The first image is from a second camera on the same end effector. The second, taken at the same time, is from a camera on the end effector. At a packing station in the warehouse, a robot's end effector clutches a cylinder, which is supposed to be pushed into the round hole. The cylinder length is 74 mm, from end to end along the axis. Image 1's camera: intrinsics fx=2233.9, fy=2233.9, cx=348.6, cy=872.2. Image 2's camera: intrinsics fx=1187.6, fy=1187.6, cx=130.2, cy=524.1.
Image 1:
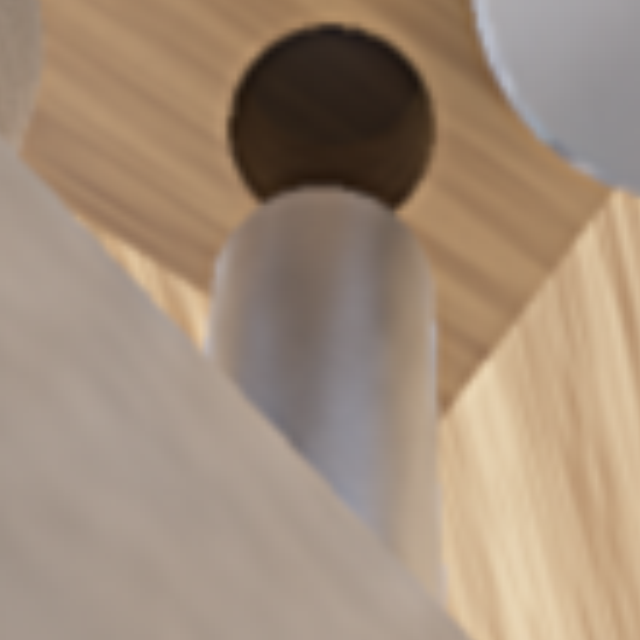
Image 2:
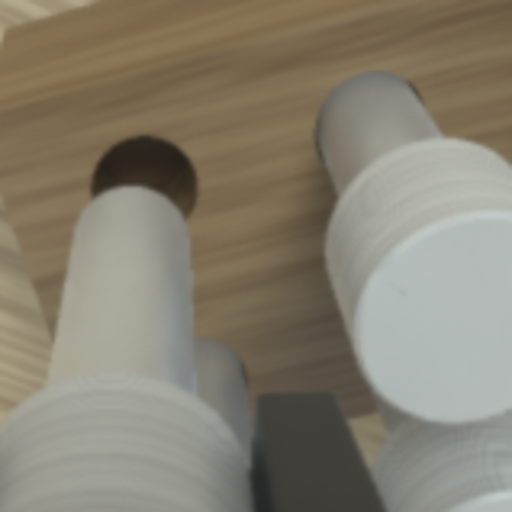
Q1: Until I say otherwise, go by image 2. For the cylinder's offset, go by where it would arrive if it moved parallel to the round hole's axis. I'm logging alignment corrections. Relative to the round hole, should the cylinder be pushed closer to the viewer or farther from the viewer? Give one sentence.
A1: It should be pushed farther from the viewer.
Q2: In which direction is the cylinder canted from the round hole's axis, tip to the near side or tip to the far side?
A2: far side
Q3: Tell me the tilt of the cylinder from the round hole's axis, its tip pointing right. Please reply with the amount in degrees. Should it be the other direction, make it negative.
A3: 1
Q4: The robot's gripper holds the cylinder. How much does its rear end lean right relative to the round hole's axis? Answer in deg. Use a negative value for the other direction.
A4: -1
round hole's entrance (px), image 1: (331, 131)
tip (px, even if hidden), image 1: (323, 288)
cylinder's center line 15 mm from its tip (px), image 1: (317, 402)
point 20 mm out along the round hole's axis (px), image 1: (329, 237)
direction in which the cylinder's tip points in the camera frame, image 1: [0.01, -0.62, 0.78]
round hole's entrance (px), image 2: (144, 189)
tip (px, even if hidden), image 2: (131, 240)
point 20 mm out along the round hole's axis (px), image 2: (146, 251)
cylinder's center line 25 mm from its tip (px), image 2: (125, 332)
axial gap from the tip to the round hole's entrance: 0.0215 m
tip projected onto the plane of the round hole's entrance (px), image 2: (131, 175)
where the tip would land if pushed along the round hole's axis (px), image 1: (326, 169)
